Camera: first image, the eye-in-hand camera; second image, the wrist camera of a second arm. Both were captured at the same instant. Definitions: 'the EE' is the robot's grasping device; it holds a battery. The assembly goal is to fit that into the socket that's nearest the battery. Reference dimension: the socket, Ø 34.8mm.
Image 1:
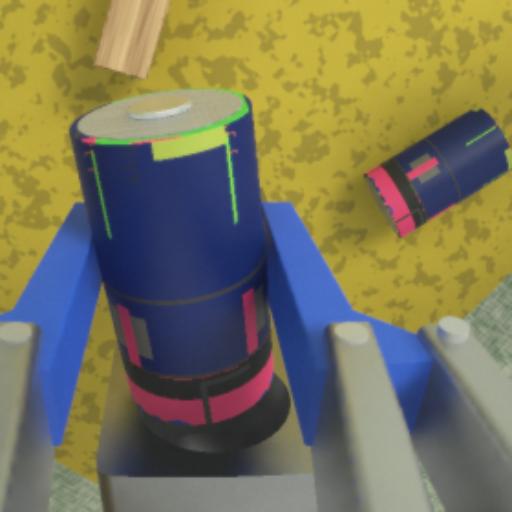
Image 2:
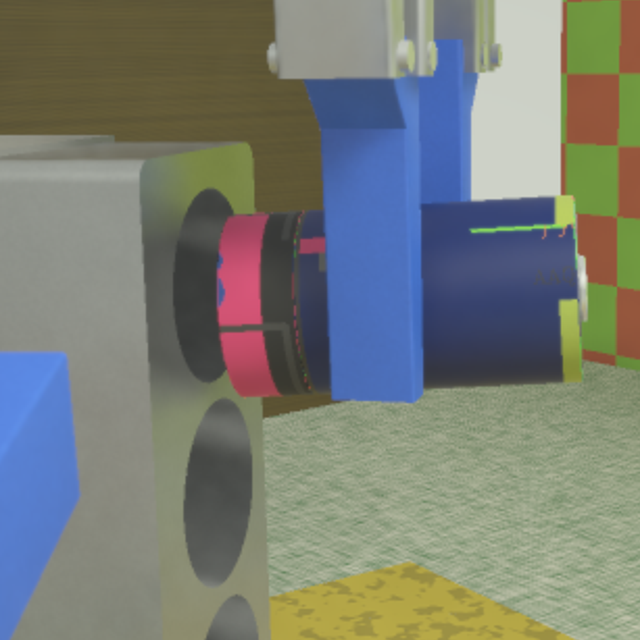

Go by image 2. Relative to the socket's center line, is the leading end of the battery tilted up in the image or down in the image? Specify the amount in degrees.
down, 4.3 deg
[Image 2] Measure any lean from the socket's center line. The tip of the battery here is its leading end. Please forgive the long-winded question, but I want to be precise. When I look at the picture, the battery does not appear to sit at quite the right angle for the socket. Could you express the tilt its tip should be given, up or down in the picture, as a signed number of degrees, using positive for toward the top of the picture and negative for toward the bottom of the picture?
+4.3°
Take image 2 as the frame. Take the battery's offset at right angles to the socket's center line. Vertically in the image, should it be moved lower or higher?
Higher
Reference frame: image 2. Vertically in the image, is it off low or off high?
Low
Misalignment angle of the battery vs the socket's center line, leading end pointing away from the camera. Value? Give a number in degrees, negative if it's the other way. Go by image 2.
-7.2
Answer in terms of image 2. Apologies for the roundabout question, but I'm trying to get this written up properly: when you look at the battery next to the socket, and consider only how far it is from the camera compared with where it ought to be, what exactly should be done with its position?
Move it closer to the camera
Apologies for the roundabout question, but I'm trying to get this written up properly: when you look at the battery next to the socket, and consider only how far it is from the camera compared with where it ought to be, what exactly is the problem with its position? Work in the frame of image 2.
It's too far from the camera
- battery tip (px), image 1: (201, 373)
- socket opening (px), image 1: (213, 397)
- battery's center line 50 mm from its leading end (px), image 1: (168, 167)
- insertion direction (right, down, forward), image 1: [0.00, 0.93, 0.36]
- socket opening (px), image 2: (211, 285)
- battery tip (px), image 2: (238, 306)
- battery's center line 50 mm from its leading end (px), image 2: (516, 291)
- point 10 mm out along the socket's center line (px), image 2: (264, 287)
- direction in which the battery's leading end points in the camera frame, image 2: [-0.99, 0.05, 0.10]
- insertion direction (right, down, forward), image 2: [-0.97, -0.03, 0.23]
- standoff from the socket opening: 4 mm
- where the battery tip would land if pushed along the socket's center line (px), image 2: (218, 305)
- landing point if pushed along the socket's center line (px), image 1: (200, 386)
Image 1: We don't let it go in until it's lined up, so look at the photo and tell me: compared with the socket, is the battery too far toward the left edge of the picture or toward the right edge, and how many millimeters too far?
Toward the left edge, 3 mm
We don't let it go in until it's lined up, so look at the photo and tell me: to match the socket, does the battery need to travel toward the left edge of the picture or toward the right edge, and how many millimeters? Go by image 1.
Toward the right edge, 3 mm
